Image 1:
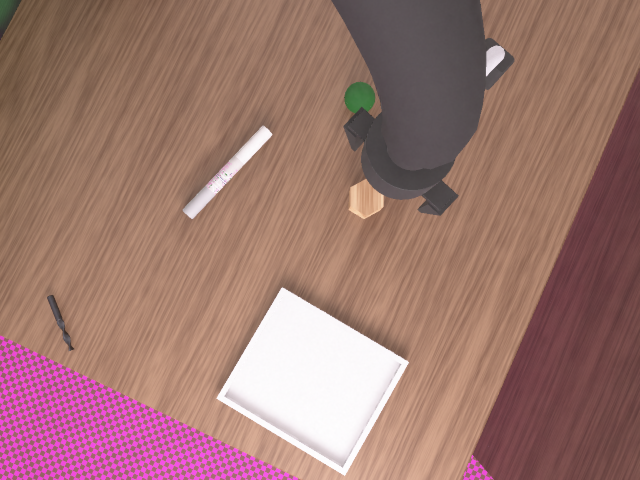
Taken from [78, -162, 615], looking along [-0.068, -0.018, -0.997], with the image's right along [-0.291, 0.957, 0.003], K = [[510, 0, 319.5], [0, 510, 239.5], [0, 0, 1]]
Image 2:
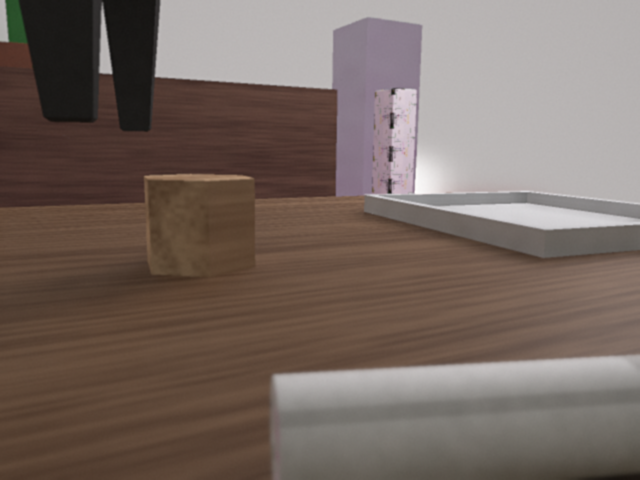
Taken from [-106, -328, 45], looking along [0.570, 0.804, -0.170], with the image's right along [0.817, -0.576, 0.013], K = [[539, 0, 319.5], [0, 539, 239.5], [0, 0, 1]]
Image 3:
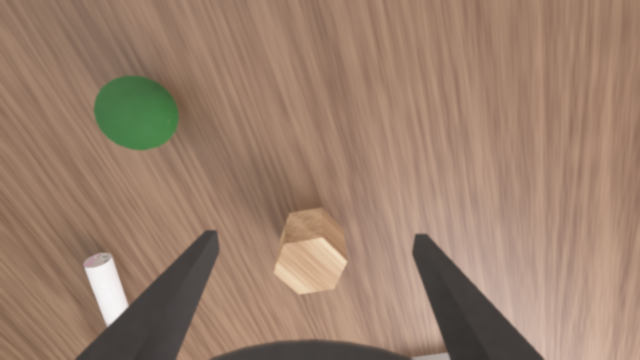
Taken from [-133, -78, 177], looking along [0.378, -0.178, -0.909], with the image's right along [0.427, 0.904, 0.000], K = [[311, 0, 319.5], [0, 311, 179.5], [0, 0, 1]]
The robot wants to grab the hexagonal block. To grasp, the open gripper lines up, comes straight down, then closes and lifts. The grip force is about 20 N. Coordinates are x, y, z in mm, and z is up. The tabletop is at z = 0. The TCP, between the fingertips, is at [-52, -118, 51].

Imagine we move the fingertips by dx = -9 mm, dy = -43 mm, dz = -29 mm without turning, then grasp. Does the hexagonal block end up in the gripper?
No

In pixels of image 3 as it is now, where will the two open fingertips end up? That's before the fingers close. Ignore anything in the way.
[162, 225] and [325, 228]

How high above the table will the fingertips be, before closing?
22 mm

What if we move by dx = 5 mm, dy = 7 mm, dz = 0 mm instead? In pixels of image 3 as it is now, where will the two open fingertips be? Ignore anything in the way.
[236, 242] and [430, 245]

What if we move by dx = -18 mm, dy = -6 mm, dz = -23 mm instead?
[202, 193] and [379, 196]
